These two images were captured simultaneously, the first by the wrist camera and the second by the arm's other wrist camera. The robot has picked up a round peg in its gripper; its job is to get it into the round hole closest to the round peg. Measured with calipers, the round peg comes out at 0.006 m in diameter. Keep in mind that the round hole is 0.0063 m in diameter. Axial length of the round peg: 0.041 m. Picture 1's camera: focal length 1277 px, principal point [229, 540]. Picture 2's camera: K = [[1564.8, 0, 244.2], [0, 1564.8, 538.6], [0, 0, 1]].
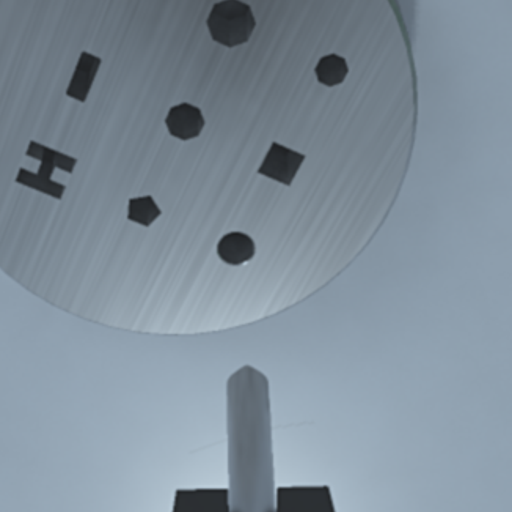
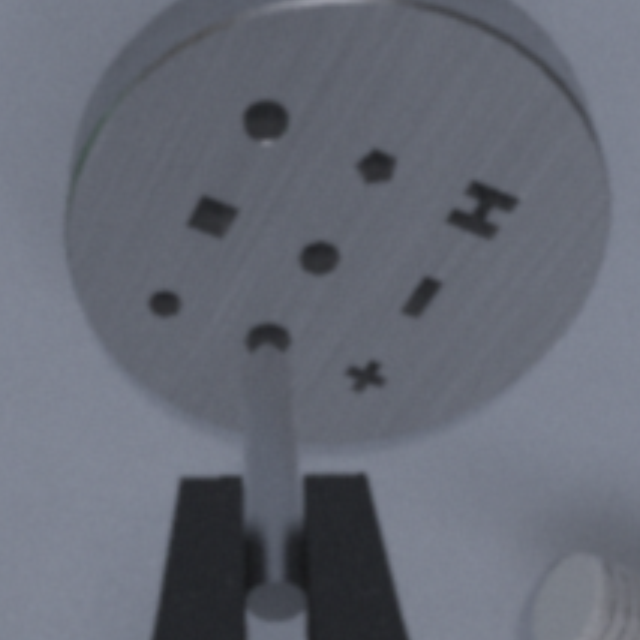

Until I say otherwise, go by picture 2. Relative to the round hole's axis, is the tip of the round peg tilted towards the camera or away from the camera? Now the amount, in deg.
2° away
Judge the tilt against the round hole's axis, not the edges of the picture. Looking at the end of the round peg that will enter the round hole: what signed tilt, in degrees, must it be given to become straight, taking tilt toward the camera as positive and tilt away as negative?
2°
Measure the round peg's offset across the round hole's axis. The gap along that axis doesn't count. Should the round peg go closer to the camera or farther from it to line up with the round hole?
Closer
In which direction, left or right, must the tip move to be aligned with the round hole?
right
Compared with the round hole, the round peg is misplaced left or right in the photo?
Left
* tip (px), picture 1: [247, 369]
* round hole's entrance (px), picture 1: [236, 248]
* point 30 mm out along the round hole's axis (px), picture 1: [239, 351]
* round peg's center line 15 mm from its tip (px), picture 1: [249, 438]
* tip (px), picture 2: [266, 350]
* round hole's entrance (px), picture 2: [265, 121]
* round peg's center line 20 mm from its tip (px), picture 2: [270, 463]
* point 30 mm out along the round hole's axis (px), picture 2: [272, 257]
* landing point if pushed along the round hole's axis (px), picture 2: [258, 152]
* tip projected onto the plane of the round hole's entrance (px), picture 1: [241, 223]
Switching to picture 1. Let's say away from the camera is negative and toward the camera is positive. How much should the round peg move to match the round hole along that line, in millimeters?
-4.8 mm
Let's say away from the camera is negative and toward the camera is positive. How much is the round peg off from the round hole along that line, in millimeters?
+4.8 mm
